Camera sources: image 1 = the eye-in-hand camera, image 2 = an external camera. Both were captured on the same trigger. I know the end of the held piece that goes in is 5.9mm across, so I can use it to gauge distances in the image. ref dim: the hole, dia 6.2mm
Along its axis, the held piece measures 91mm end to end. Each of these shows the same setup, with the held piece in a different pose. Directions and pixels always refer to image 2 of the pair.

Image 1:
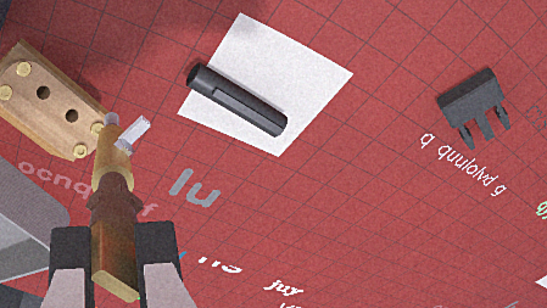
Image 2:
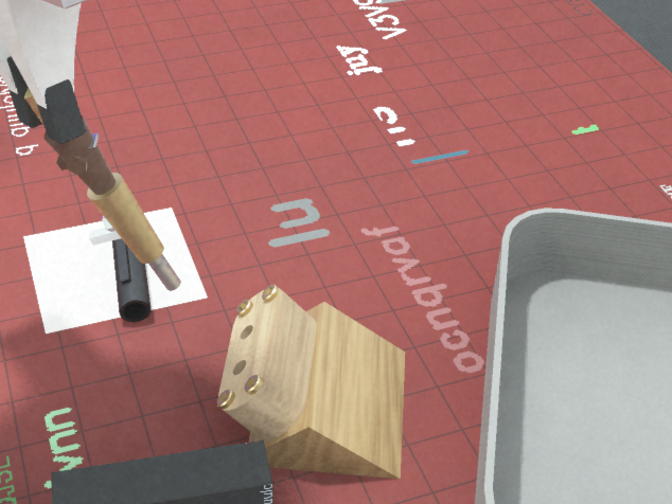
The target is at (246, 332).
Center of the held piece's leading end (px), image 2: (173, 284)
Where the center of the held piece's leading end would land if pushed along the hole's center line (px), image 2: (230, 332)

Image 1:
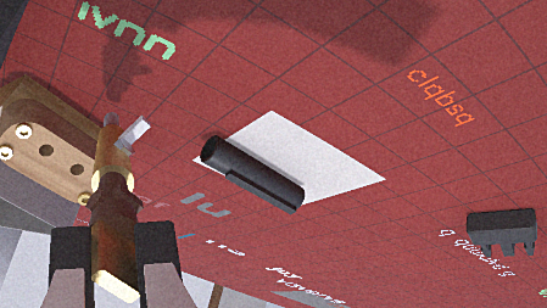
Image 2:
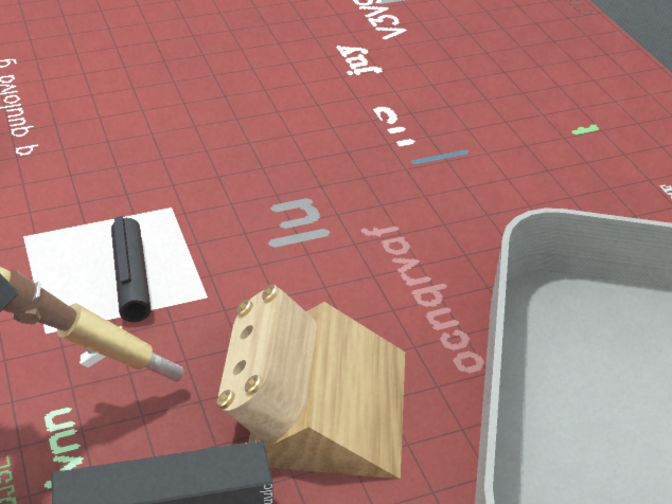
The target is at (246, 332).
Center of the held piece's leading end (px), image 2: (178, 374)
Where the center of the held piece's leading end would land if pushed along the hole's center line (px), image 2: (185, 380)

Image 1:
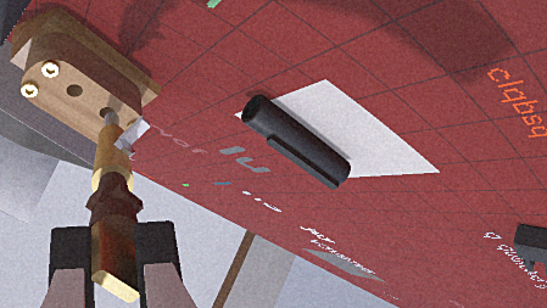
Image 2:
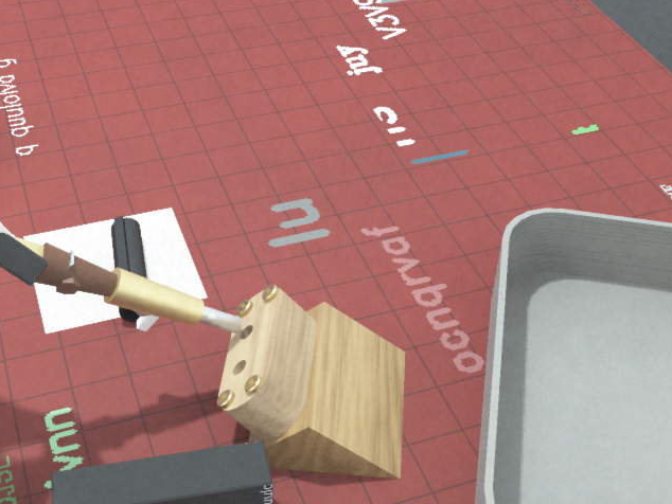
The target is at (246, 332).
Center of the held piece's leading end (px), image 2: (237, 325)
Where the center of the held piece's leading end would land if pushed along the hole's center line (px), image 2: (244, 331)

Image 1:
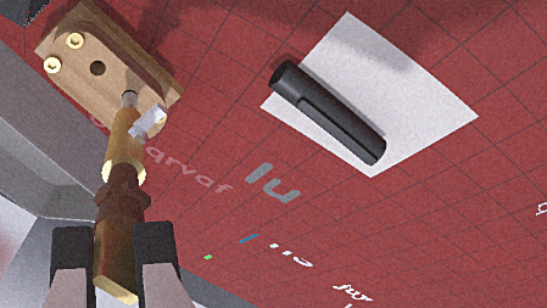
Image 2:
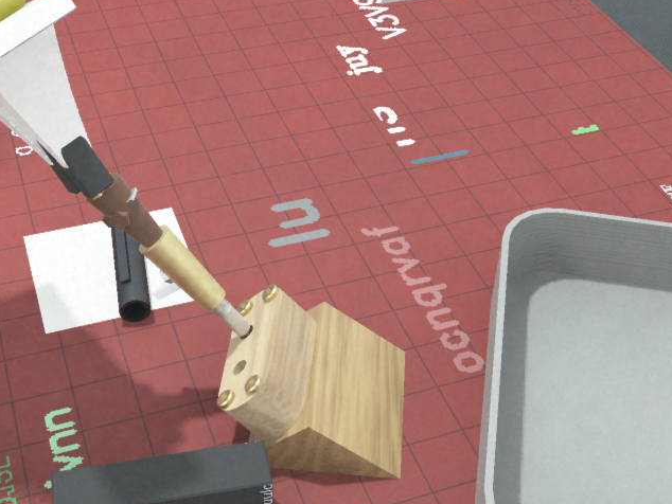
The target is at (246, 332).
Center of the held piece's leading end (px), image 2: (243, 330)
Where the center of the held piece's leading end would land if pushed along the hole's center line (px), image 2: (246, 332)

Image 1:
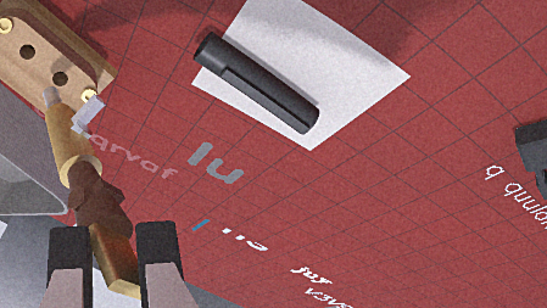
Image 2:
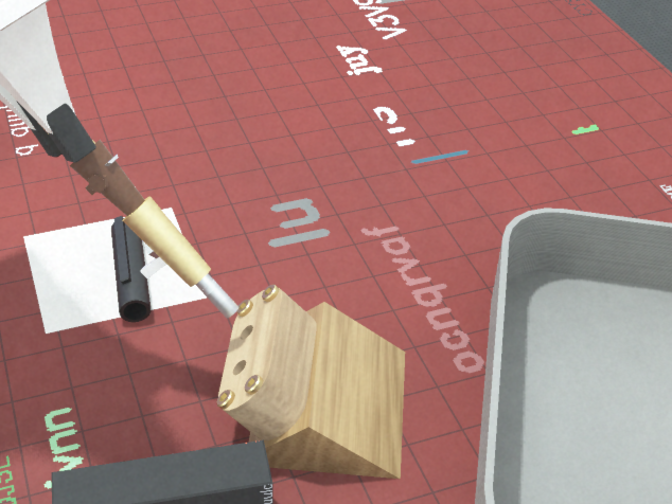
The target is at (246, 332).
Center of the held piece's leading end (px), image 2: (232, 312)
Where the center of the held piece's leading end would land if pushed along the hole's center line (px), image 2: (253, 330)
